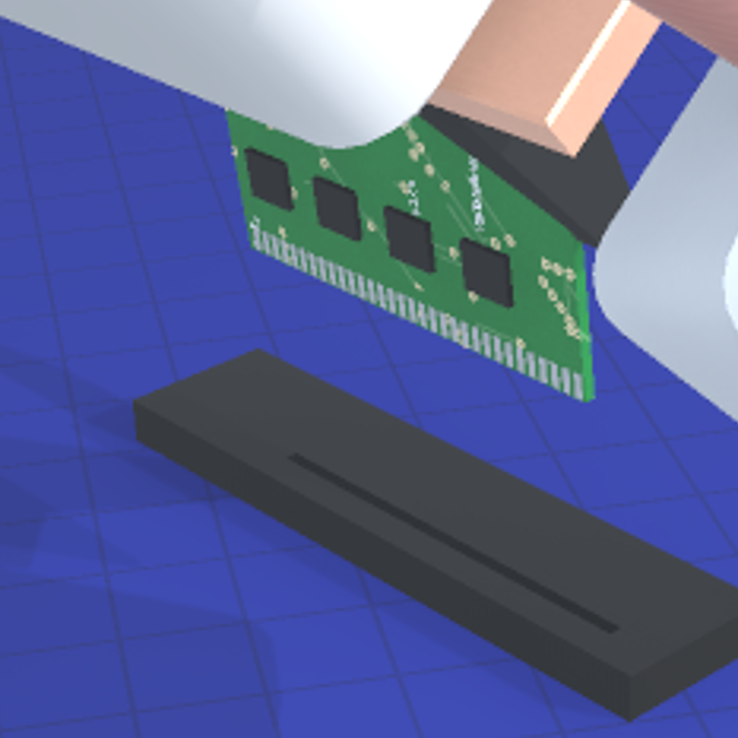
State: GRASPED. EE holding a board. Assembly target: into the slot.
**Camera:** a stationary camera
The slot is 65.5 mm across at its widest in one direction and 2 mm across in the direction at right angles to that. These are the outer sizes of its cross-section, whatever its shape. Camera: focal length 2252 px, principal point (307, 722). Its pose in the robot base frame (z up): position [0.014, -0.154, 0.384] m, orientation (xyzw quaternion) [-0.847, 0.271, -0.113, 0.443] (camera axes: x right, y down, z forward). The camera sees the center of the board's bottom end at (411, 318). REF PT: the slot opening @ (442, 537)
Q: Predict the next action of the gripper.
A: Swing the board's top 6° to the right and 6° away from the viewer, pivoting on its leading end. Move the board 4 mm to the right and 4 mm toward the viewer. Then push it straight in.
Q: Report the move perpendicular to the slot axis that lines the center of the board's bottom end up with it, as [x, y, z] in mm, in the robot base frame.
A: [0.7, -5.2, 0.0]
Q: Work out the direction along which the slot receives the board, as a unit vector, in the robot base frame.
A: [0.00, 0.00, -1.00]
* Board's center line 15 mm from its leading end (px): (397, 216)
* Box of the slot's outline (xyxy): [288, 454, 617, 631]
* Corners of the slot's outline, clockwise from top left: (288, 459), (299, 454), (617, 625), (606, 631)
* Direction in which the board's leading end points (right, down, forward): [0.15, 0.75, 0.65]
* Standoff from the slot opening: 31 mm
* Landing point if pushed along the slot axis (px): (415, 523)
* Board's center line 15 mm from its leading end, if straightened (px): (408, 210)
